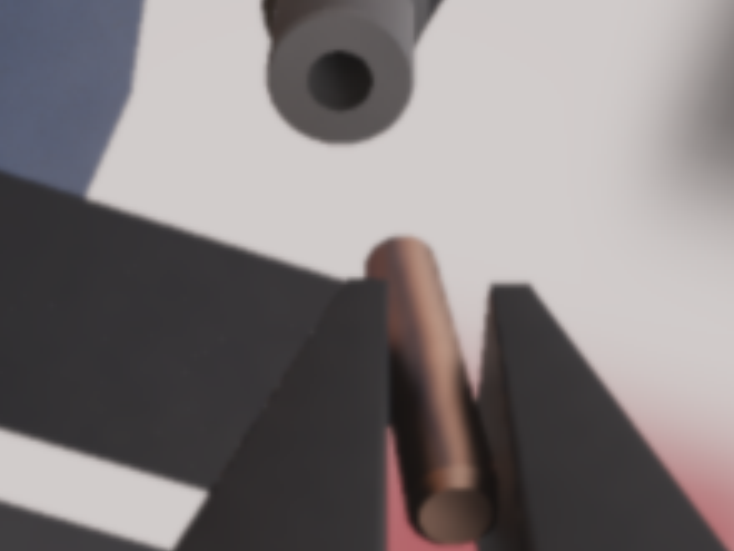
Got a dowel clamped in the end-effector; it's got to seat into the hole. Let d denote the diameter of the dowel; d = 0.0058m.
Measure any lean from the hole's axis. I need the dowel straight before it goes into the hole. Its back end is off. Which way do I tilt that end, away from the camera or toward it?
Away from the camera.
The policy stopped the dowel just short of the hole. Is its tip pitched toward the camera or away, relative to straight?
Its tip is pitched away from the camera.
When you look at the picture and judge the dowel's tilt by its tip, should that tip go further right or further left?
The tip should go further right.
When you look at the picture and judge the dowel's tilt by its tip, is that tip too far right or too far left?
The tip is too far left.
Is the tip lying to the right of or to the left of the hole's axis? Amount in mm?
Right, 5.4 mm
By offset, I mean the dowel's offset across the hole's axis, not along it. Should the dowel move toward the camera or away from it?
toward
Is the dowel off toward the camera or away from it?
away
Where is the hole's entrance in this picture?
(340, 81)
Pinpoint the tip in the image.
(399, 264)
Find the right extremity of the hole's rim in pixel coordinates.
(373, 82)
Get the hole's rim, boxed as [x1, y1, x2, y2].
[306, 50, 373, 111]
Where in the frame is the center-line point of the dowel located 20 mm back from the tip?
(431, 404)
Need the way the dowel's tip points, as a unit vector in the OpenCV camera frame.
[-0.07, -0.53, 0.85]
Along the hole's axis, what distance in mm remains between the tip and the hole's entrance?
24.6 mm
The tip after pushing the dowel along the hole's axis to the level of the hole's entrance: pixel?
(397, 109)
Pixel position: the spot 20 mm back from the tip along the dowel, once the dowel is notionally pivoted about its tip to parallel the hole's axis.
(401, 438)
